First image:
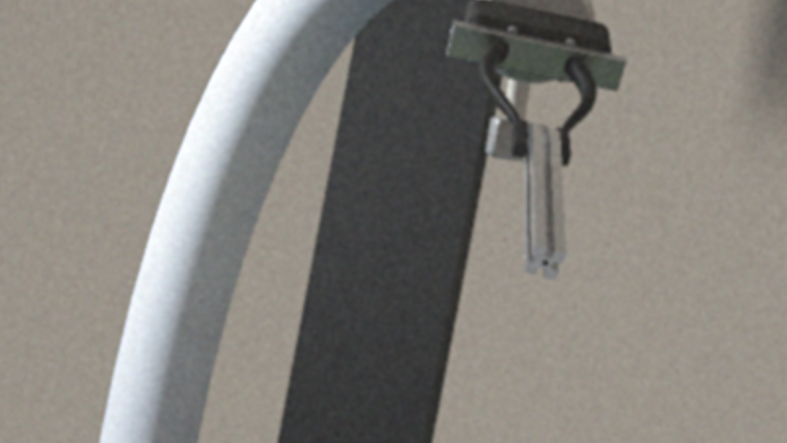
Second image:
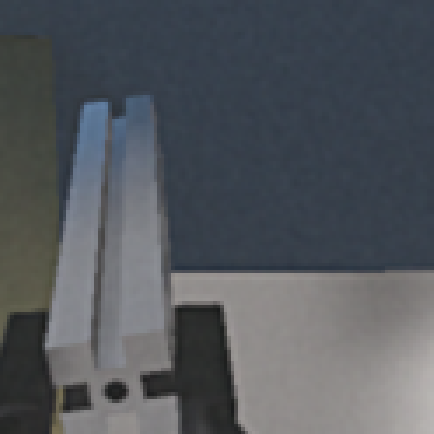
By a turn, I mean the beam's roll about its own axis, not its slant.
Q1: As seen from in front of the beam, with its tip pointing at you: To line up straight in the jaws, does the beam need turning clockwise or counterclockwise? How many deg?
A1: 7° counterclockwise
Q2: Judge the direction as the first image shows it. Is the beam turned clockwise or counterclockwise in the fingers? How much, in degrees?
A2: 7° clockwise
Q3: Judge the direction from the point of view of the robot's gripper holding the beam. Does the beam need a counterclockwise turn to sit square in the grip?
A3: no
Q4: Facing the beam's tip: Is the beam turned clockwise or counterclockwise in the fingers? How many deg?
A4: 7° clockwise
